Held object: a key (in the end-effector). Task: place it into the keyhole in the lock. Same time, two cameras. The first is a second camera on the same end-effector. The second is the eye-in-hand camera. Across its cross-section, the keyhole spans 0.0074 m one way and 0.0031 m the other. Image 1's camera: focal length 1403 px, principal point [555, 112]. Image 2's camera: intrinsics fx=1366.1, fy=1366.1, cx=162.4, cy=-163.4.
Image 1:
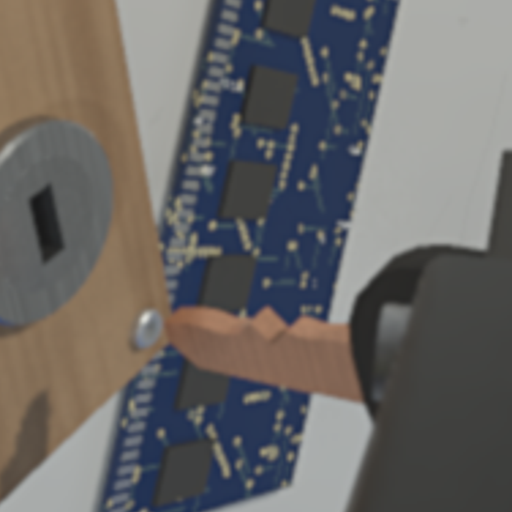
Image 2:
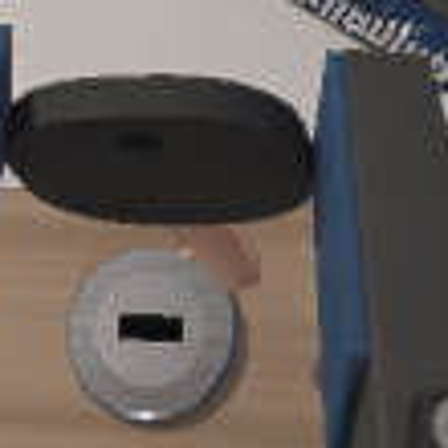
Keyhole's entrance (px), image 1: [46, 224]
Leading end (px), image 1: [174, 324]
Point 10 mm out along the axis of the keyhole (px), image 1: [135, 249]
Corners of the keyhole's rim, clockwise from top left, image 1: [27, 199], [50, 181], [64, 248], [42, 266]
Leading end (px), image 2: [233, 278]
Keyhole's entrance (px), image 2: [150, 327]
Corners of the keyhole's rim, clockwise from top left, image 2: [119, 312], [184, 315], [182, 343], [117, 340]
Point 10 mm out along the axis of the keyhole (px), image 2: [143, 297]
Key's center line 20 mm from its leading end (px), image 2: [195, 215]
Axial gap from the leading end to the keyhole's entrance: 11.1 mm
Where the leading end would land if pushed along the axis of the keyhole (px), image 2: [236, 313]
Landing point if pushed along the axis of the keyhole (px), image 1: [79, 296]
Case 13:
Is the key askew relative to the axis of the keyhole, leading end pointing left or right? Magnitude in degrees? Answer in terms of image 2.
9° right
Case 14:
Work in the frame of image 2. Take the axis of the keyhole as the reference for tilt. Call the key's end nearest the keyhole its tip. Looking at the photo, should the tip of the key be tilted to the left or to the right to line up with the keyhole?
To the left.
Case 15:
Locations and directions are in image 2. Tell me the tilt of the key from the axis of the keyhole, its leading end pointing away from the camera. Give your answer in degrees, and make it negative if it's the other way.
2
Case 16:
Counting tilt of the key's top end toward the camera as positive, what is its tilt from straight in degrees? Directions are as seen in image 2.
2°
